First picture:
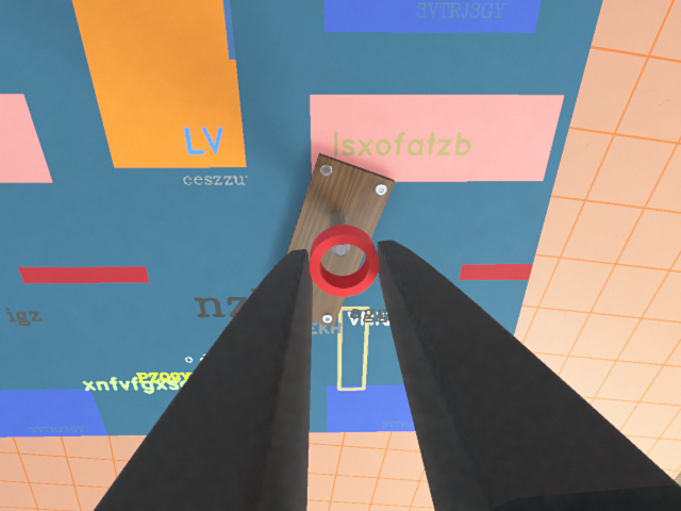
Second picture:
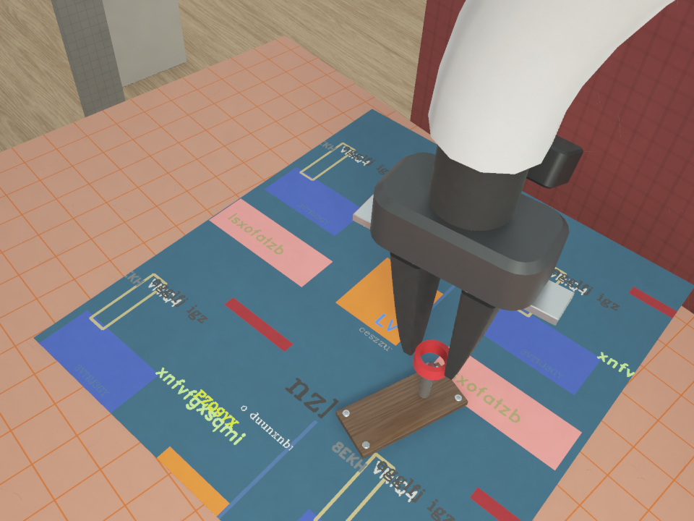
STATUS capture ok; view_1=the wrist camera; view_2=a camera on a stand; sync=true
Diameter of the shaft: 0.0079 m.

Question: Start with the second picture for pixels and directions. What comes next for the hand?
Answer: It's lined up and straight, so slide it straight on.
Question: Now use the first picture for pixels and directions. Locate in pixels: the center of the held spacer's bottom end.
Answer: (342, 255)
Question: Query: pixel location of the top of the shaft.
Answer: (340, 249)
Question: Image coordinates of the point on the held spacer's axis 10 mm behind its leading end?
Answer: (344, 266)
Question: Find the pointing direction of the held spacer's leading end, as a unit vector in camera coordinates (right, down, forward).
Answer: [-0.03, -0.43, 0.90]
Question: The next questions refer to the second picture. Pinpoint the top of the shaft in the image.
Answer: (430, 365)
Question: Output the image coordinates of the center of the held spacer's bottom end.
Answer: (431, 364)
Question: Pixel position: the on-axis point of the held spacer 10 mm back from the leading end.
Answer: (433, 356)
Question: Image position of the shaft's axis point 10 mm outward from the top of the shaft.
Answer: (432, 357)
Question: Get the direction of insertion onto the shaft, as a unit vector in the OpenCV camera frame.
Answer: [-0.05, 0.66, 0.75]
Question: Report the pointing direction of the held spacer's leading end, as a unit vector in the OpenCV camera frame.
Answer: [-0.06, 0.66, 0.75]
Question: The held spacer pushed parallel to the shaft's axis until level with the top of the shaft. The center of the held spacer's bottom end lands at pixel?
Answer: (430, 366)
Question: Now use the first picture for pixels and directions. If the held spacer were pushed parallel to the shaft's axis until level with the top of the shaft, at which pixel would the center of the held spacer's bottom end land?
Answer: (342, 251)
